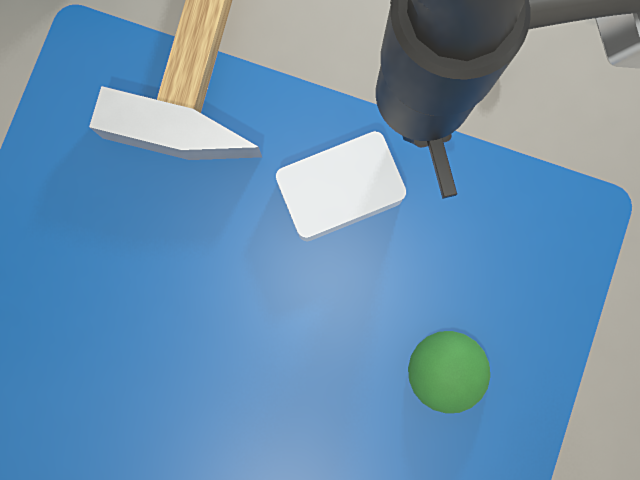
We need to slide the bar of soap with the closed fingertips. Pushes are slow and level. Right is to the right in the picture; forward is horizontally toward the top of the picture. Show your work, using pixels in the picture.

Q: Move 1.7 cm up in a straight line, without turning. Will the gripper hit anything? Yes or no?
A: Path of the gripper's tip: [407, 132] to [410, 125]
Height above the table: 1.6 cm to 3.3 cm
Nothing is in the way.
Answer: No
